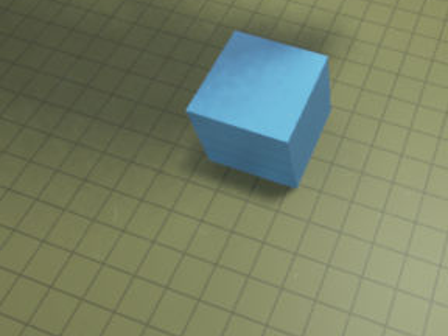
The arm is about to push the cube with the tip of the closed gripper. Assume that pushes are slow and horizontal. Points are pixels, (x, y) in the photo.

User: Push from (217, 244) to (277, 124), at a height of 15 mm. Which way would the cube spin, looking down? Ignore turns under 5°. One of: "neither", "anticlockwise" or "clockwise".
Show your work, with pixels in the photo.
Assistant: In the photo, it goes mostly up.
The center of mass is at (266, 110). Projected to the push's height, it's at (268, 119).
The push's line passes right of the center of mass.
Pushing up, right of the center of mass, turns it counterclockwise.
Answer: anticlockwise
